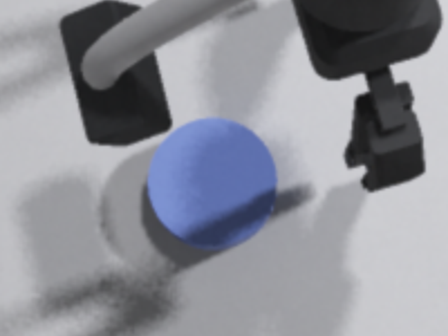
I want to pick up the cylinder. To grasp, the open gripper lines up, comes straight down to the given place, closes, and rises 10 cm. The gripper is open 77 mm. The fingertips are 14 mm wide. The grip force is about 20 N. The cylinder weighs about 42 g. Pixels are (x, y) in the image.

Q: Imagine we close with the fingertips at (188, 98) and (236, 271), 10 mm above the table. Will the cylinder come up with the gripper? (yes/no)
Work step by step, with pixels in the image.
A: Way in: clear.
The fingers overlap it by 10 mm from their tips.
Width at the pads: 53 mm
Once gripped, the pads press on it head-on.
Weight: about 42 g
Center of mass: (213, 184), 1 mm horizontally from the middle of where it's gripped
The pads can hold that.
Answer: yes
